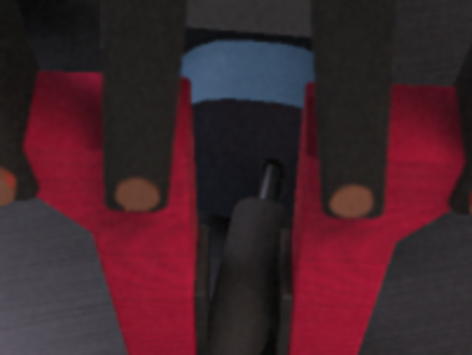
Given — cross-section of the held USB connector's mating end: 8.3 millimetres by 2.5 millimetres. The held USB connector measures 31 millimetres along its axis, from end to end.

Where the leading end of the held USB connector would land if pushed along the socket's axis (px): (272, 175)
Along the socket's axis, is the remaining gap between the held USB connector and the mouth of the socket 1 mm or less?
Yes
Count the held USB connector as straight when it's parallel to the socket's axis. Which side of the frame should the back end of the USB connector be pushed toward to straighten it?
Right
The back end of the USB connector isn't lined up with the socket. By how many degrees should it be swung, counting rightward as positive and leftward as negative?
+7°
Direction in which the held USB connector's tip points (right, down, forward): [0.19, -0.91, 0.37]
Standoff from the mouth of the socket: 0.6 mm
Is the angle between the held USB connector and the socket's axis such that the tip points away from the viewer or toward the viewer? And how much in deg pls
6 deg toward
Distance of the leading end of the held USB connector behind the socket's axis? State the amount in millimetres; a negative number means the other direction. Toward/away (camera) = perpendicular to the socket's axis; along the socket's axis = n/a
-0.9
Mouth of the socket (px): (272, 179)
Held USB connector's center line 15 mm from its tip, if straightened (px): (264, 263)
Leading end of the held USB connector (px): (272, 179)
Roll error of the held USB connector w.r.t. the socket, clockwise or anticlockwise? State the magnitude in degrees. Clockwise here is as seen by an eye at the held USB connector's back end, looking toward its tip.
0 deg
